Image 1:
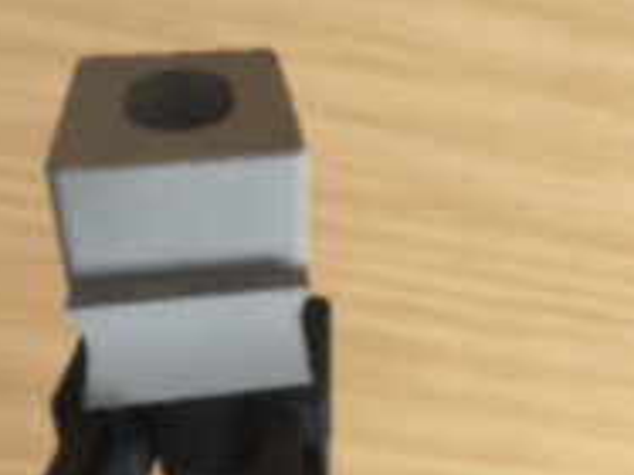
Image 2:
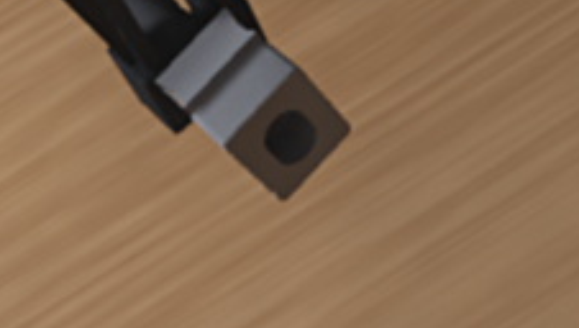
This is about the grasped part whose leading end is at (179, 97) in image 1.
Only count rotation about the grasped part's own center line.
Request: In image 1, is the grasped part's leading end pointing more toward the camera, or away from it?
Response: toward
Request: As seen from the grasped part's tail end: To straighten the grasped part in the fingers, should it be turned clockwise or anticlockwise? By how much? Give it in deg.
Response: anticlockwise, 11 deg
